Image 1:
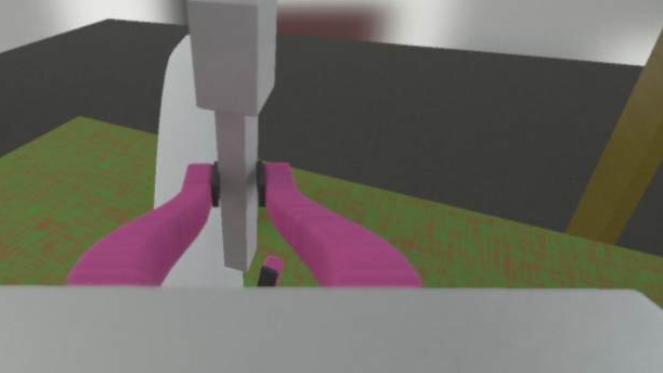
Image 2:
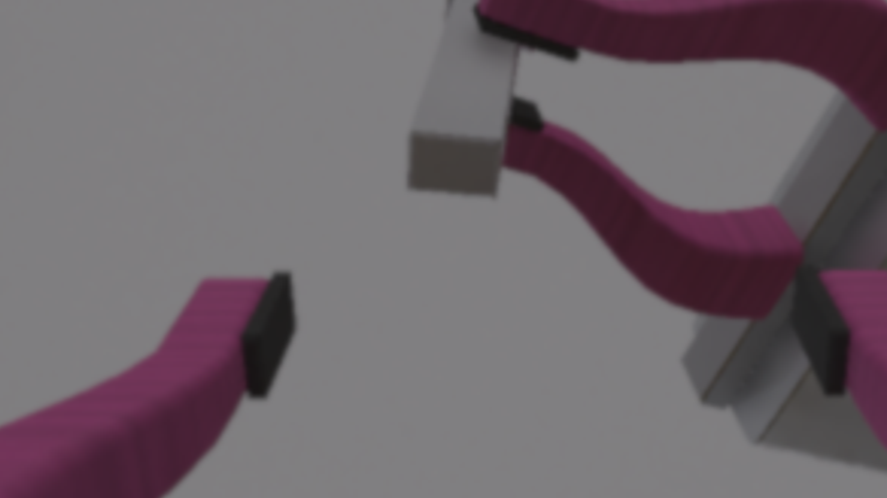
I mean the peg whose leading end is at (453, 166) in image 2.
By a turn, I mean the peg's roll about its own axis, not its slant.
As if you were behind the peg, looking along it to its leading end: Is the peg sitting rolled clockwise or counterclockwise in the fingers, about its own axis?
clockwise
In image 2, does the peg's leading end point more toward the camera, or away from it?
toward
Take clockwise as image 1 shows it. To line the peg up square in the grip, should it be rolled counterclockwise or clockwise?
counterclockwise
